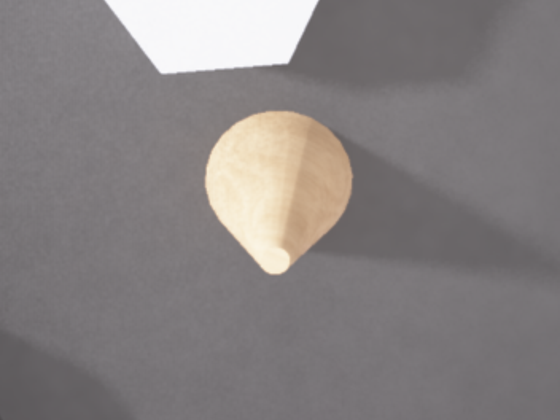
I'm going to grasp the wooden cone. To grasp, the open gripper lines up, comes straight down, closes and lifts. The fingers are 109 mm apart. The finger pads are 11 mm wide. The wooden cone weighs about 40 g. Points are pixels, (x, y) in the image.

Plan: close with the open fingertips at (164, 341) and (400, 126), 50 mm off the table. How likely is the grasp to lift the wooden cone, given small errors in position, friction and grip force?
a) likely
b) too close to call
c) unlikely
a
